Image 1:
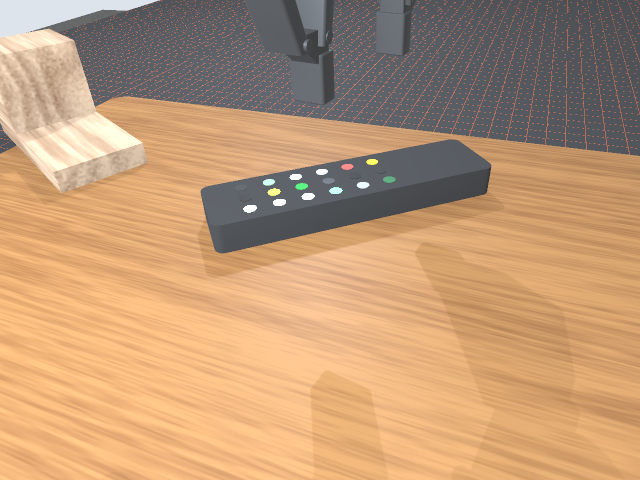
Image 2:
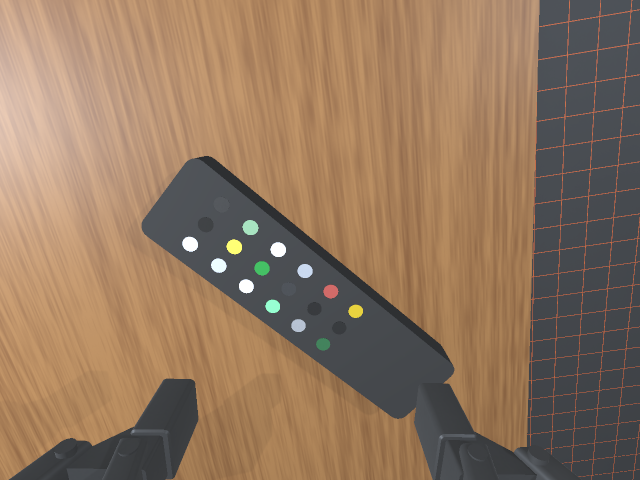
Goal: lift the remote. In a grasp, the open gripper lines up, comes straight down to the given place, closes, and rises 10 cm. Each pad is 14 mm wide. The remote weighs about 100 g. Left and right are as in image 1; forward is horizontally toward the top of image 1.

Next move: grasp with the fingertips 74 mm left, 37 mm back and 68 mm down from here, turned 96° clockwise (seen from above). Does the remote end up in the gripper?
No
